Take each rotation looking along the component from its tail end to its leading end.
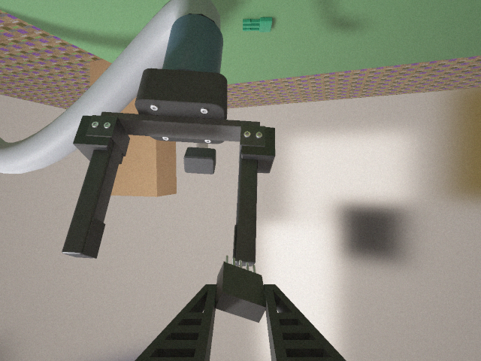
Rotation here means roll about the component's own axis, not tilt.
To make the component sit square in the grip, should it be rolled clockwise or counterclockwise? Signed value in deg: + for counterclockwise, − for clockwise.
23

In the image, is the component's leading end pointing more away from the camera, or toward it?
Away

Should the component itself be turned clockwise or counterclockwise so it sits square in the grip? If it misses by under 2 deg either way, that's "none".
Counterclockwise
